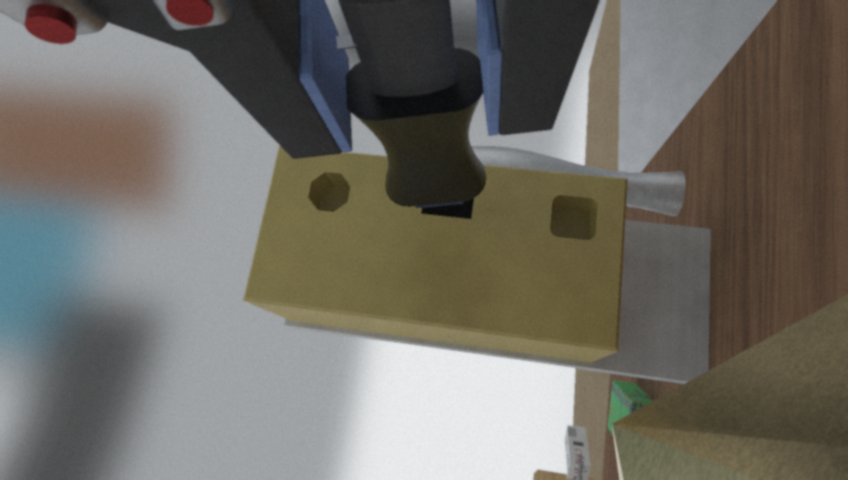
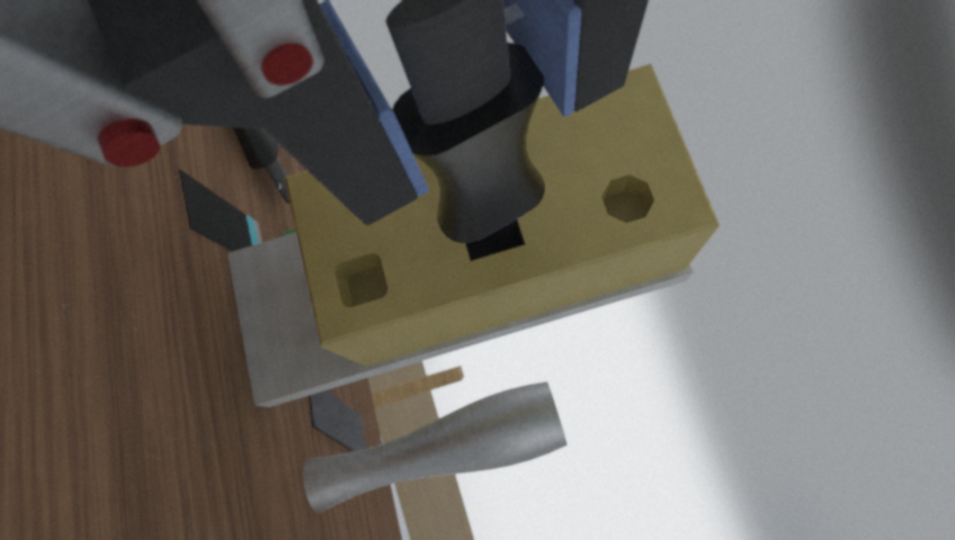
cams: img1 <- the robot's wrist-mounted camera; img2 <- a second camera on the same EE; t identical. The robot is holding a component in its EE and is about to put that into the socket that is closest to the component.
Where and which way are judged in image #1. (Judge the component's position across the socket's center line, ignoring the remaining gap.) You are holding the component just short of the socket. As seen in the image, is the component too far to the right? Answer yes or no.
No
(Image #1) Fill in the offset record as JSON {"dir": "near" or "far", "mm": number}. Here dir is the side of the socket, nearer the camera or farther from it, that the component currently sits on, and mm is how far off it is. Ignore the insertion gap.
{"dir": "near", "mm": 0.9}
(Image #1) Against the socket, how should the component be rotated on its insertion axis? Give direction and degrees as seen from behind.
Clockwise 13°
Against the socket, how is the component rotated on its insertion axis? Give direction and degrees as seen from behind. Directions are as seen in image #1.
Anticlockwise 13°
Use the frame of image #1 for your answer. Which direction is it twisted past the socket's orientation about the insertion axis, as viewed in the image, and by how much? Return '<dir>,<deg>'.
counterclockwise,13
